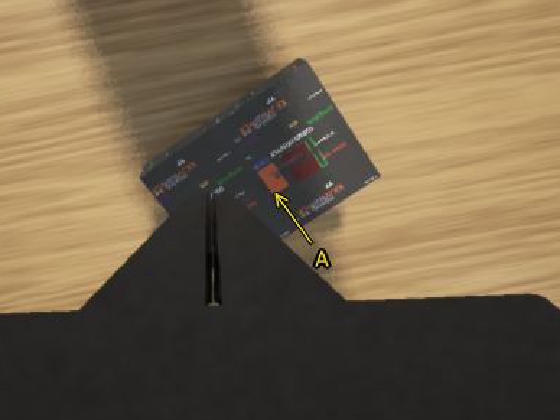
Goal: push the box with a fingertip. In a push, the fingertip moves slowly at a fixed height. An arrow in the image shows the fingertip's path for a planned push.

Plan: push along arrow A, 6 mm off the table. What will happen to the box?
It slides along with almost no turn.
